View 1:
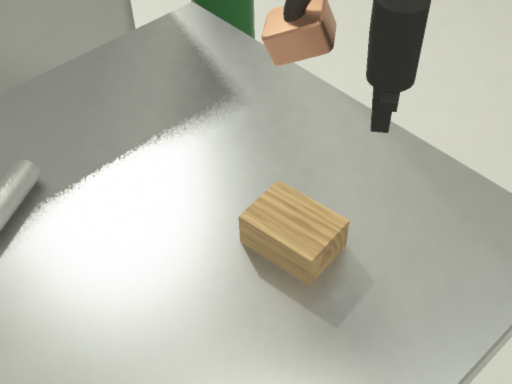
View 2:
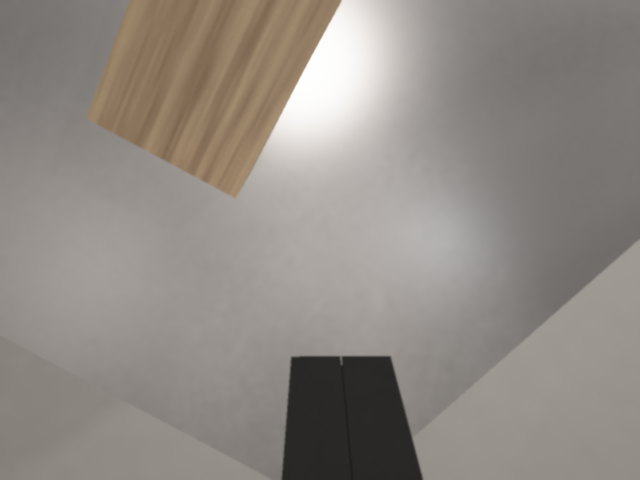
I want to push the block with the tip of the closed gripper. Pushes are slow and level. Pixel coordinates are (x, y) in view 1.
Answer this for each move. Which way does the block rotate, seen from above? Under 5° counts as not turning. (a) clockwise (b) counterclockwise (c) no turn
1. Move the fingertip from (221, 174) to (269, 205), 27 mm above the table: c
